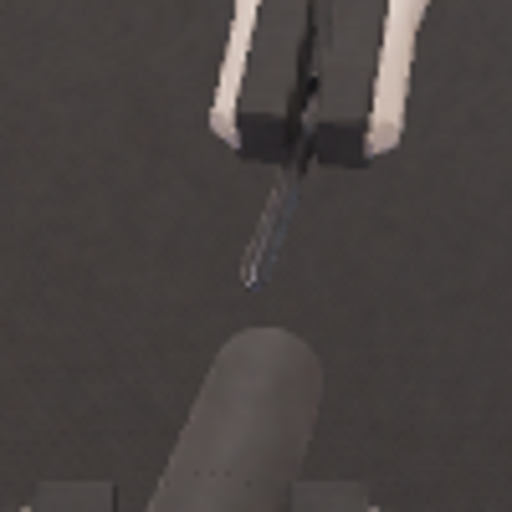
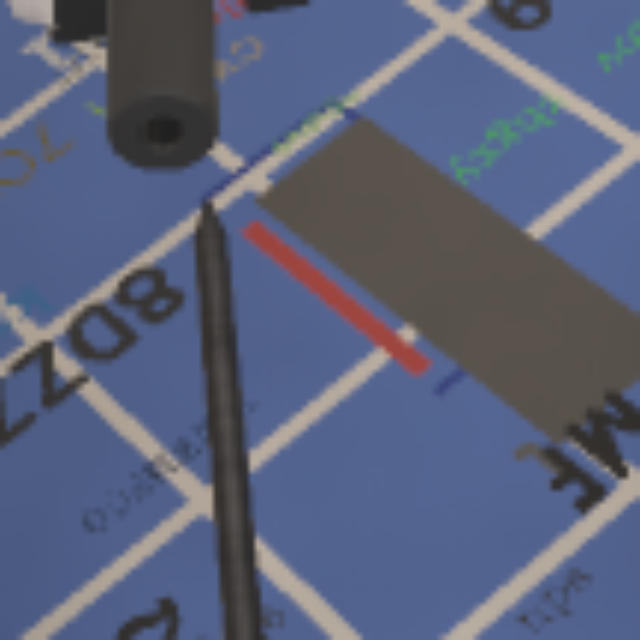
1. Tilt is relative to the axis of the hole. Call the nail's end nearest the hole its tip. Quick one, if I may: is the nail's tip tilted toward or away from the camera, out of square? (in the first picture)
Toward
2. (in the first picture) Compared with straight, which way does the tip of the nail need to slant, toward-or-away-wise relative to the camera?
Away from the camera
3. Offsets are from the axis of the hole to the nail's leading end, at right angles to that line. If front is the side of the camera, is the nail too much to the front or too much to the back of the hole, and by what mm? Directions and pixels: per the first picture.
Too much to the front, 1.7 mm.
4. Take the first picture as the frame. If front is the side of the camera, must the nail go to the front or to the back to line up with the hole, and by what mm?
To the back, 1.7 mm.
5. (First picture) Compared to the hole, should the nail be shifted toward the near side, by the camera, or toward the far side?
Toward the far side, 1.7 mm.
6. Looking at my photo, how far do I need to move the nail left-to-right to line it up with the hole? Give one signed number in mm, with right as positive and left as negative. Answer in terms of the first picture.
+4.1 mm
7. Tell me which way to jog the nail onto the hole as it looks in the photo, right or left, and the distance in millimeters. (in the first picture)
Right, 4.1 millimeters
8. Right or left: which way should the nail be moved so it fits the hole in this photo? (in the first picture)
right
